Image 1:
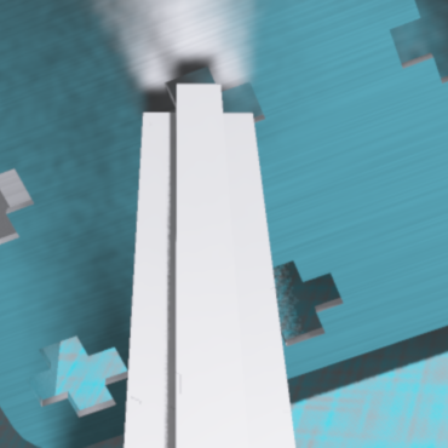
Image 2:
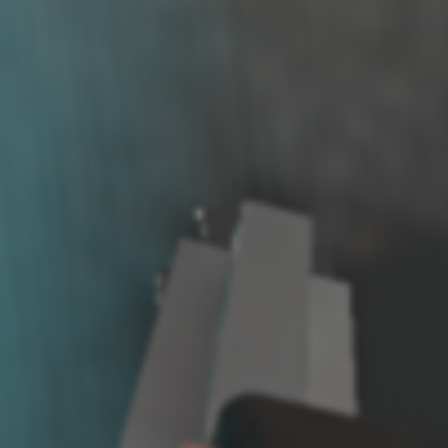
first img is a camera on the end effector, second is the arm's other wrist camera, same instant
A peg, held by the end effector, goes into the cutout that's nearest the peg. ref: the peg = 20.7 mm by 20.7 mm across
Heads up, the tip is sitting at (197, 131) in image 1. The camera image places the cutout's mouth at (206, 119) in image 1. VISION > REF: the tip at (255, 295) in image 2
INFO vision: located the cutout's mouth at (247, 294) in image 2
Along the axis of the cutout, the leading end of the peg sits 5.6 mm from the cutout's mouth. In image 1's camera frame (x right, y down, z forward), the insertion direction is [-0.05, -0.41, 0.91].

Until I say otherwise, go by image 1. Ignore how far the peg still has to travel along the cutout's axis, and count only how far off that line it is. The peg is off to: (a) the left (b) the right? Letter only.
a

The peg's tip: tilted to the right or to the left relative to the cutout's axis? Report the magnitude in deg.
2° right

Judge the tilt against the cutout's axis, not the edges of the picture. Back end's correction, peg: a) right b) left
a

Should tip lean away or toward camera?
away

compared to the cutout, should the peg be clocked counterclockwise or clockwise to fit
counterclockwise

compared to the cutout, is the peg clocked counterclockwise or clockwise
clockwise

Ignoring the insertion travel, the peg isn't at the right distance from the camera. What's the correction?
Move it farther from the camera.

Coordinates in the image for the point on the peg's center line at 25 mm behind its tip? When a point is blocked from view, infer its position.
(200, 212)

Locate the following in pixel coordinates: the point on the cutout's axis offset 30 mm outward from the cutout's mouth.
(217, 208)

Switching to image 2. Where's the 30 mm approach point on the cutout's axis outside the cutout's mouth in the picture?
(241, 398)

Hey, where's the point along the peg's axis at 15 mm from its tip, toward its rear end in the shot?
(250, 339)

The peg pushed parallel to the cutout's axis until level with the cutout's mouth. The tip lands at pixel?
(256, 279)

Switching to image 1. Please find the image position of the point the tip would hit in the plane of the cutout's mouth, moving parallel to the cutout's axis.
(196, 116)

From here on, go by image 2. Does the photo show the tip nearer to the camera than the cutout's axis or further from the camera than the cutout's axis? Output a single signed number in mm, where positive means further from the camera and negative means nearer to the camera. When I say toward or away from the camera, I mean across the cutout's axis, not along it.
-1.8

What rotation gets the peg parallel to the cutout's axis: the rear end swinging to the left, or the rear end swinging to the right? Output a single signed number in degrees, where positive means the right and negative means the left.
1

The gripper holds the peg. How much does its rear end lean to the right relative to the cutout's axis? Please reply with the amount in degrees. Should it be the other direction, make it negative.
-1

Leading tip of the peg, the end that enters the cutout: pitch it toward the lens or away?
Toward the lens
